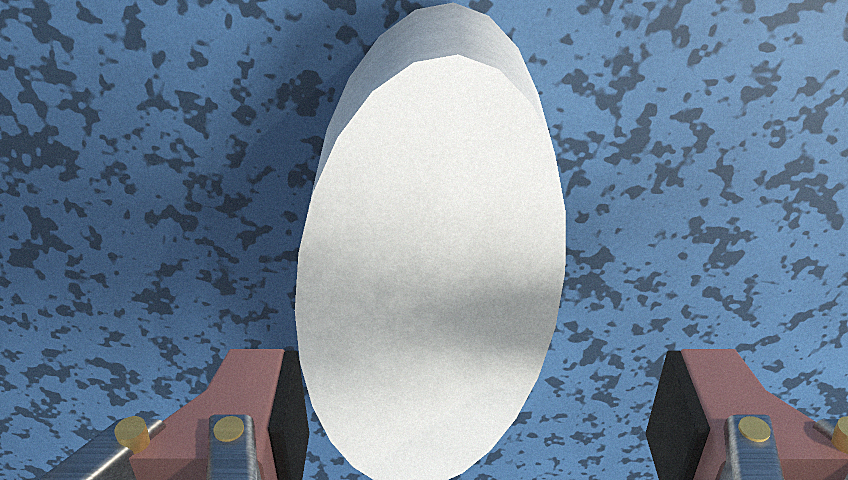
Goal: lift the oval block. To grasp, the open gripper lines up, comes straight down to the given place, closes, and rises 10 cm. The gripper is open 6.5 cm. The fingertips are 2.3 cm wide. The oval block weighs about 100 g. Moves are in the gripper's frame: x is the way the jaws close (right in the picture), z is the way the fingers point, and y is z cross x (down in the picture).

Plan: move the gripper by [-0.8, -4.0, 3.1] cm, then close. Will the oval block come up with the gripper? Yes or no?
Yes

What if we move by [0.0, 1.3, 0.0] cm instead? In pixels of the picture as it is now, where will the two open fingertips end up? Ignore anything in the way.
[310, 437] and [643, 437]

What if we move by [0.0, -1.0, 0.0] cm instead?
[299, 354] and [665, 354]
